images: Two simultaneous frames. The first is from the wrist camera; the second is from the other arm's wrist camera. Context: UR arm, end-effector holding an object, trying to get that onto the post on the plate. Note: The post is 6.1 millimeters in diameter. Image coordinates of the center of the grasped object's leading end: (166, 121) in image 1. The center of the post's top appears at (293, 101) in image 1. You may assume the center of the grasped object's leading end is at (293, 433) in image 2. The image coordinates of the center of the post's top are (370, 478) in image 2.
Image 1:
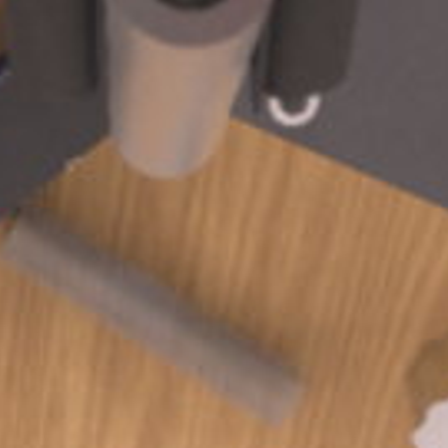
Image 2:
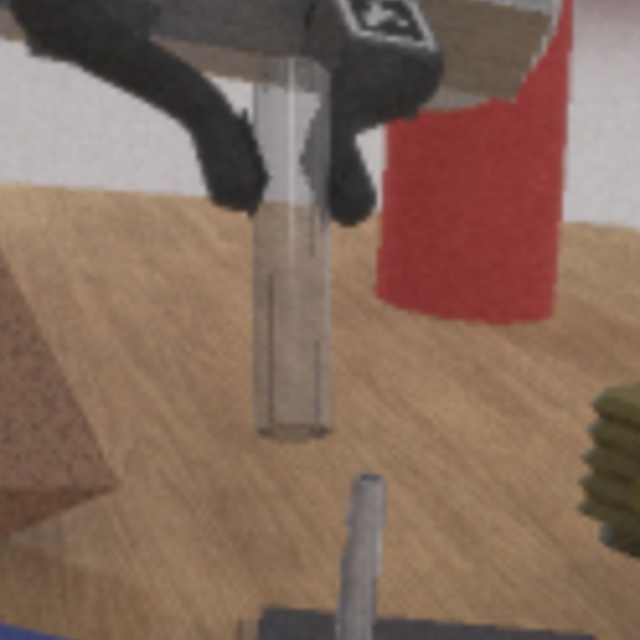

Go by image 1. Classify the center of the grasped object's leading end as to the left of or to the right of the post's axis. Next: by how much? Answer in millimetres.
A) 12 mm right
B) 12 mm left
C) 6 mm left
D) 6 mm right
B
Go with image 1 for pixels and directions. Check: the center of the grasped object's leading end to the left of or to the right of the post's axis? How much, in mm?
Left, 12 mm
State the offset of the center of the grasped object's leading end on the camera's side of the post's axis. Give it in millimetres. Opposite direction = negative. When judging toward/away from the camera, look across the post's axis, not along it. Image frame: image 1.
-1
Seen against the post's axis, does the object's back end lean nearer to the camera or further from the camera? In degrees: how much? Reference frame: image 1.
Nearer, 30 degrees
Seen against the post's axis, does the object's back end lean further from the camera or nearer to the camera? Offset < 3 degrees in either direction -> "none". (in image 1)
Nearer
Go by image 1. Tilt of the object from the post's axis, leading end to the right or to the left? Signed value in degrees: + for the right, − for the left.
-3
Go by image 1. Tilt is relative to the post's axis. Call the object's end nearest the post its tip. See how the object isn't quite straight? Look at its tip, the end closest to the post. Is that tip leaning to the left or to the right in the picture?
Left
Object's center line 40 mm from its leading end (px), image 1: (182, 14)
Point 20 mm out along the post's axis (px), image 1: (294, 176)
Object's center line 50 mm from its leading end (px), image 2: (289, 96)
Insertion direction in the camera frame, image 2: [-0.12, 0.97, 0.22]
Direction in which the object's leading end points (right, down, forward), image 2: [0.04, 0.96, -0.27]
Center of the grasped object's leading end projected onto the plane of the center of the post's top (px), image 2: (288, 480)
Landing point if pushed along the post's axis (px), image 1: (170, 97)
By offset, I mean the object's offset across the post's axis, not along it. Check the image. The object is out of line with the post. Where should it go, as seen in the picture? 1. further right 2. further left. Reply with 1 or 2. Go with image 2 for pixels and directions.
1
